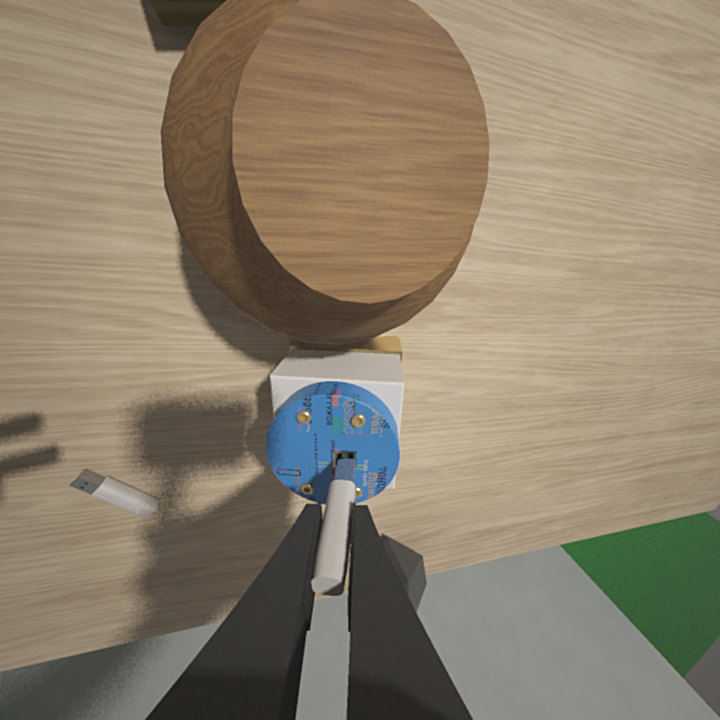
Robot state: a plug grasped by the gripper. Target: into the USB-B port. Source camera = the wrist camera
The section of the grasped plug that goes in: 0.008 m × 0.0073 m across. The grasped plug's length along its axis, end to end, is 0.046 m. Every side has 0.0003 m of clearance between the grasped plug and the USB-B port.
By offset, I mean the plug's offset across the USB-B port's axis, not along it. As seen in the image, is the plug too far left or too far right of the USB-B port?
Too far right
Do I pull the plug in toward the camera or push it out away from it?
Push it out away from the camera, 1 mm.
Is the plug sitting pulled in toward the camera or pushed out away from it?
Pulled in toward the camera, 1 mm.
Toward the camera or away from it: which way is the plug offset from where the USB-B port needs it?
Toward
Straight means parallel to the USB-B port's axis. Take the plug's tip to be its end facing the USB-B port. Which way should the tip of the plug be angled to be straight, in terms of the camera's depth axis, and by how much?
Away from the camera, 6°
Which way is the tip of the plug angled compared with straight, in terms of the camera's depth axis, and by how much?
Toward the camera, 6°
